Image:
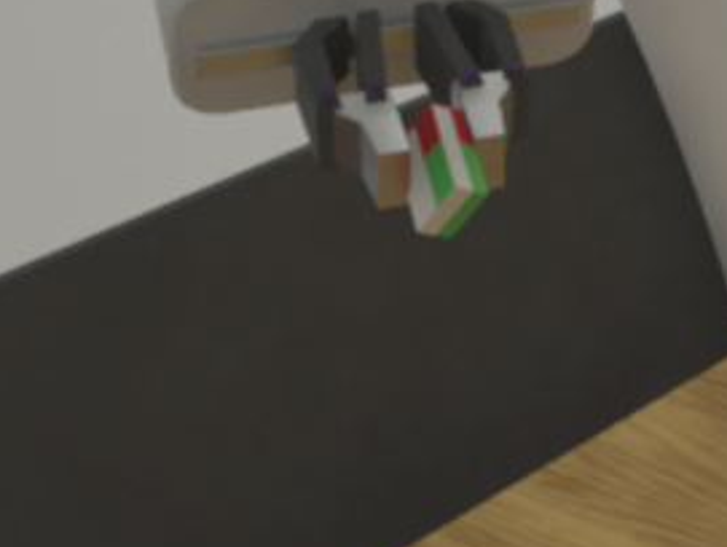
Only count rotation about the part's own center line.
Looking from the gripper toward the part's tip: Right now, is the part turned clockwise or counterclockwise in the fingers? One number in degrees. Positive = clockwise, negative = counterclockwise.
-31

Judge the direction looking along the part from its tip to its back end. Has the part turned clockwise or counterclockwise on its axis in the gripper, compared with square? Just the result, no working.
clockwise
